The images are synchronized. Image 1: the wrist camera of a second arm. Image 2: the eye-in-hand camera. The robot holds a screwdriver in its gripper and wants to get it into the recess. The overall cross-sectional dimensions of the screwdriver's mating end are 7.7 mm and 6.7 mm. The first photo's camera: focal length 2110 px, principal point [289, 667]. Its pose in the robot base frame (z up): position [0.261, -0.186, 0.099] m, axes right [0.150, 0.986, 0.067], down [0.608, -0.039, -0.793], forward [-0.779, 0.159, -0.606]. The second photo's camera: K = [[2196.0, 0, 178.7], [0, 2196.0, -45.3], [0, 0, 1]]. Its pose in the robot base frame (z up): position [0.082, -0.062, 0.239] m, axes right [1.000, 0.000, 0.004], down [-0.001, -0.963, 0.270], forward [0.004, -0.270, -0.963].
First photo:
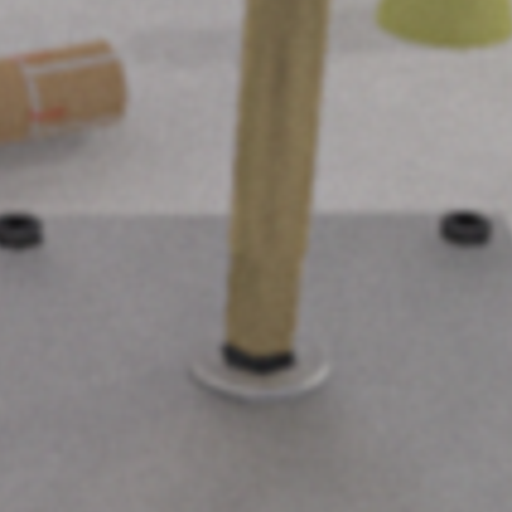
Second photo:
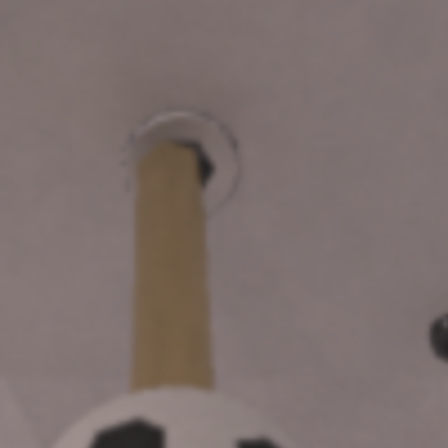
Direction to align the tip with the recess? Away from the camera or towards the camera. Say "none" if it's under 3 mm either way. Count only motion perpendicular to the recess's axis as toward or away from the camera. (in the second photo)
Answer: none

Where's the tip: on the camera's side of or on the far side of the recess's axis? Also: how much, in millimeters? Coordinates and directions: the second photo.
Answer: camera's side, 0.3 mm

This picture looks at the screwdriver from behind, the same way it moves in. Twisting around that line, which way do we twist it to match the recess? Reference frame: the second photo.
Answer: Counterclockwise.
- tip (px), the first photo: [260, 339]
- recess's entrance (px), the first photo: [258, 355]
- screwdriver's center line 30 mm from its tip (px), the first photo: [285, 37]
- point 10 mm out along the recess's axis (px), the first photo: [264, 260]
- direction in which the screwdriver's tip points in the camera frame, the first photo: [-0.08, 0.79, 0.61]
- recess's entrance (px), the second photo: [181, 169]
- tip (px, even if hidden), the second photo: [169, 169]
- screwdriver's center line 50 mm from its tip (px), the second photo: [172, 357]
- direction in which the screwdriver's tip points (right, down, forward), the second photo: [-0.01, -0.26, 0.97]
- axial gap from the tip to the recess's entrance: 0.9 mm
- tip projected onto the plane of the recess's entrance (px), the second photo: [169, 166]
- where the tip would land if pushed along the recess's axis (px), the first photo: [259, 348]
